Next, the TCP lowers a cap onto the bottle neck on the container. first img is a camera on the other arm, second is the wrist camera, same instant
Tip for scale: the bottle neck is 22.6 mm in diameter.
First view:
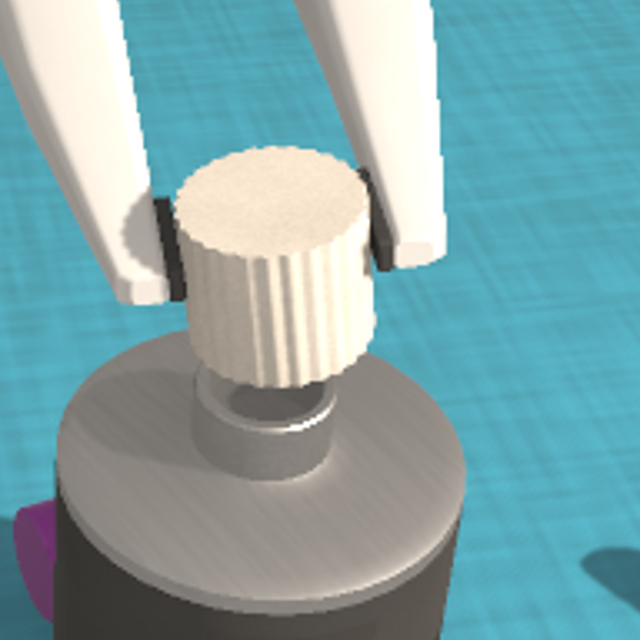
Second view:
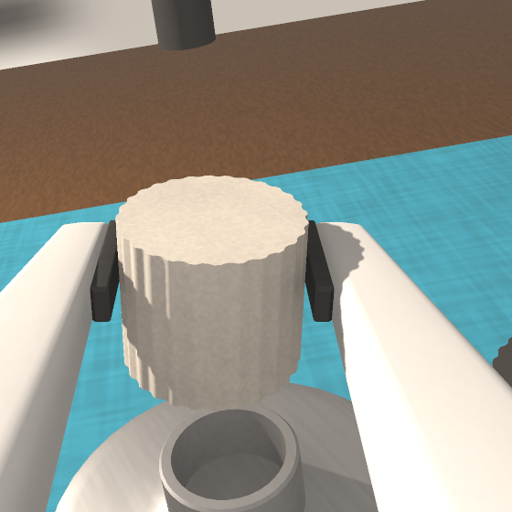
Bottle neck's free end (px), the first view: (265, 382)
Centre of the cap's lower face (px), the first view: (281, 327)
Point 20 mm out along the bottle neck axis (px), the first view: (274, 281)
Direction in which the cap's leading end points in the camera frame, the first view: [0.13, 0.82, 0.55]
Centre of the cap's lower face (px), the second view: (212, 347)
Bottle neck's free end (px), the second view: (228, 451)
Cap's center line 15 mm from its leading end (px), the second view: (212, 266)
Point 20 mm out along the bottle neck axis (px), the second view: (210, 349)
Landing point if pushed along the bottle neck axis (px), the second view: (225, 424)
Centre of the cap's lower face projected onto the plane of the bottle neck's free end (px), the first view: (273, 406)
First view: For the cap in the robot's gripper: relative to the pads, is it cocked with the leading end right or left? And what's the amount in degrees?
0.0°
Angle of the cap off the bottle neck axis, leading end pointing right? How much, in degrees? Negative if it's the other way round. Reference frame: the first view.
8.1
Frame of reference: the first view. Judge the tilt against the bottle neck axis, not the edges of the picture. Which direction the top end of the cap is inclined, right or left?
It is inclined to the left.
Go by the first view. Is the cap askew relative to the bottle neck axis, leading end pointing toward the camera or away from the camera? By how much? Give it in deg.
1.4° away
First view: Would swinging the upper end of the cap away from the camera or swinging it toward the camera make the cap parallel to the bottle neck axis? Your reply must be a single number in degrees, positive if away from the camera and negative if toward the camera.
1.4
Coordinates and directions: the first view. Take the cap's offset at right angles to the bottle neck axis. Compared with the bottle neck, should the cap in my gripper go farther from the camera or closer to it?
It should go farther from the camera.
